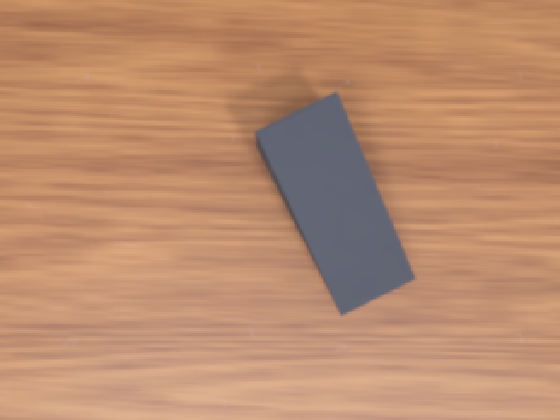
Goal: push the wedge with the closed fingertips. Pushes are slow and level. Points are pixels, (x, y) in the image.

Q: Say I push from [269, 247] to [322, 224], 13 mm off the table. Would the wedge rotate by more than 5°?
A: Yes.
